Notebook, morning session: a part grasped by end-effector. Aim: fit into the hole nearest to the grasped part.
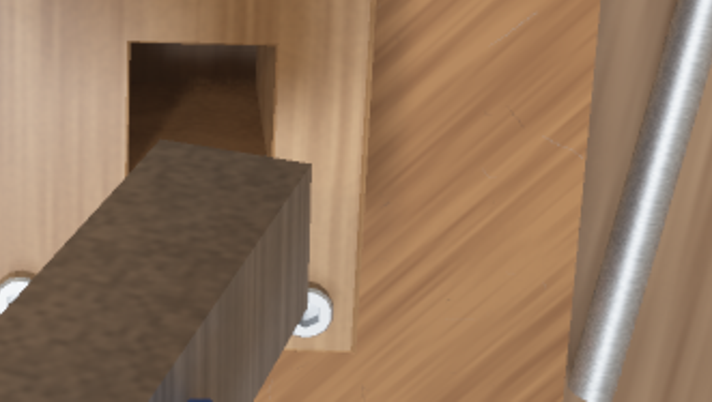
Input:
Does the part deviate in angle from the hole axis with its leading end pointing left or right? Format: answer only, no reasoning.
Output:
right

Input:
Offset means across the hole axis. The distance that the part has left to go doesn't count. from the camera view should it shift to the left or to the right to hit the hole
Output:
to the left

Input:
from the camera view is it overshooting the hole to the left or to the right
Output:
to the right

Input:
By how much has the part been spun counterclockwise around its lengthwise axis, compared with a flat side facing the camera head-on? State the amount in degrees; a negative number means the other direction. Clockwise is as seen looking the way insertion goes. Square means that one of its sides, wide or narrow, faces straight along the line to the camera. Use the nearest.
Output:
31.1
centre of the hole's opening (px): [201, 112]
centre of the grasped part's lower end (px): [233, 222]
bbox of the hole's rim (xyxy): [127, 43, 276, 181]
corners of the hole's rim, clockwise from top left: [129, 43], [276, 46], [271, 181], [127, 176]
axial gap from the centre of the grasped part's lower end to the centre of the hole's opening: 24 mm
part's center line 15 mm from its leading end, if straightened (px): [243, 312]
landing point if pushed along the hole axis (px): [222, 111]
